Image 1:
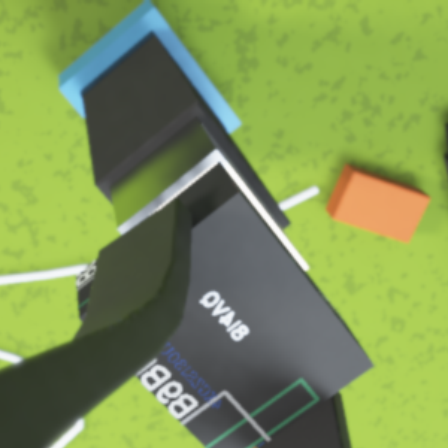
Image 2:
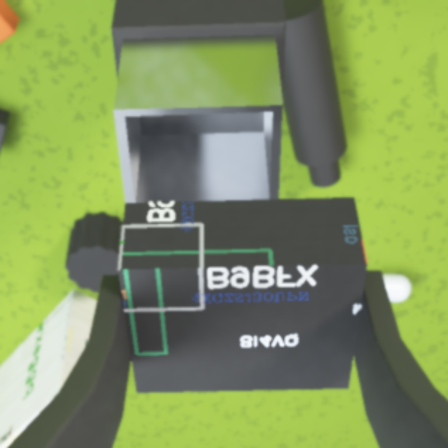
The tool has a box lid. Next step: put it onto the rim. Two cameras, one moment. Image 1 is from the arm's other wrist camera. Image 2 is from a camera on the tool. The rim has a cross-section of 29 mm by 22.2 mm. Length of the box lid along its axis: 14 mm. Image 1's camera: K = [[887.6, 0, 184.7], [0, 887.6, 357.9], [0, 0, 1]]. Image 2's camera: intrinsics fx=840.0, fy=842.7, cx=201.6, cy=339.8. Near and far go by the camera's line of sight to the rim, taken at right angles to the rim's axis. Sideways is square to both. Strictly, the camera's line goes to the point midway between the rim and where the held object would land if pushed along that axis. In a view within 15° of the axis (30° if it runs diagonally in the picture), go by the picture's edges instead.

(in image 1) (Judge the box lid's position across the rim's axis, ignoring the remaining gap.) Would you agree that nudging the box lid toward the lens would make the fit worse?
Yes
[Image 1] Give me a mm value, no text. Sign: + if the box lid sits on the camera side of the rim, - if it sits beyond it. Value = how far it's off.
5.6
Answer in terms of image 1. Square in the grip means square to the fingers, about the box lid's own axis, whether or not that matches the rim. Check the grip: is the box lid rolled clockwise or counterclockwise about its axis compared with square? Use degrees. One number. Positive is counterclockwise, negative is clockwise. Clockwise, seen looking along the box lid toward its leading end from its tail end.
0
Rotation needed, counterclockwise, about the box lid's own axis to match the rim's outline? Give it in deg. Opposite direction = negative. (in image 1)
0
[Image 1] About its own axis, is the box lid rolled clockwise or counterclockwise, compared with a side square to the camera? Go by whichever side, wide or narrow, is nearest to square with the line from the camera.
counterclockwise
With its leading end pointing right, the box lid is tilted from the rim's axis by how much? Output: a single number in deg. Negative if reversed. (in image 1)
0
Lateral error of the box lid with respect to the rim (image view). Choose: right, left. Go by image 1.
Left
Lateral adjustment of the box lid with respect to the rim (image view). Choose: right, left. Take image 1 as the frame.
Right
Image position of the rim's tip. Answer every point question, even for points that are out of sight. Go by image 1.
(215, 248)
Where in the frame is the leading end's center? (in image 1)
(215, 298)
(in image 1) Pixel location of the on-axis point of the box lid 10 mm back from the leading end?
(226, 328)
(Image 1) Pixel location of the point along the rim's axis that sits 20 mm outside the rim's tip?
(235, 294)
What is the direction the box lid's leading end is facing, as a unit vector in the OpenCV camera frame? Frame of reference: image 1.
[-0.13, -0.48, 0.87]
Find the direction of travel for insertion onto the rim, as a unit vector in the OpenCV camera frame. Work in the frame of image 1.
[-0.13, -0.48, 0.87]
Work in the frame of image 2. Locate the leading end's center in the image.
(239, 265)
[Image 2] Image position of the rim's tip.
(200, 161)
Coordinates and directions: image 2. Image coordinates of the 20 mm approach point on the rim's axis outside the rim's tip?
(200, 233)
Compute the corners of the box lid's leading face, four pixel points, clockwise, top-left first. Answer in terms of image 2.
(125, 201), (354, 195), (338, 321), (140, 325)
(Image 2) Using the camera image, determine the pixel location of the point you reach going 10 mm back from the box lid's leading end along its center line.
(241, 311)
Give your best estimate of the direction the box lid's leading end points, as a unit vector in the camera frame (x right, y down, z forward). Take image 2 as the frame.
[0.00, -0.74, 0.67]
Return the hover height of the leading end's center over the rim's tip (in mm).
29.7 mm
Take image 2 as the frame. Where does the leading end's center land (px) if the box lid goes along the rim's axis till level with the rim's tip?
(234, 153)
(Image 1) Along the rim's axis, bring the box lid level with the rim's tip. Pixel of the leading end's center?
(188, 229)
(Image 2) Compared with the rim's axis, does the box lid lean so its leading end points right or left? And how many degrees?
0°
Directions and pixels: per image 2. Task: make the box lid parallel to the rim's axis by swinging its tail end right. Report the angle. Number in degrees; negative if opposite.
0
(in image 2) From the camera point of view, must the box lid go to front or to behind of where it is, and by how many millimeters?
To behind, 1.6 mm
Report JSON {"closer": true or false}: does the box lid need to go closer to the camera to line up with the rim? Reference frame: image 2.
{"closer": false}
